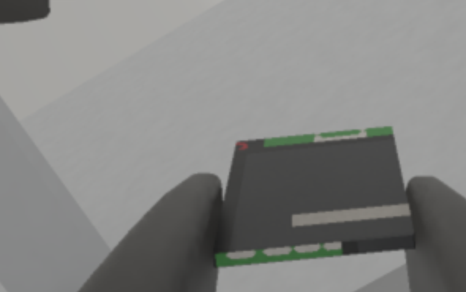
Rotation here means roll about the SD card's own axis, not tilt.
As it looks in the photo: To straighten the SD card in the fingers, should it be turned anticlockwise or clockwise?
Clockwise
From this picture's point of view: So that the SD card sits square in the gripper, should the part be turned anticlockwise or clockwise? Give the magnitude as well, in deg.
Clockwise, 7°
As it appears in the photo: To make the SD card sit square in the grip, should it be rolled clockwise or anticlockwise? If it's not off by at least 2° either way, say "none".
Clockwise
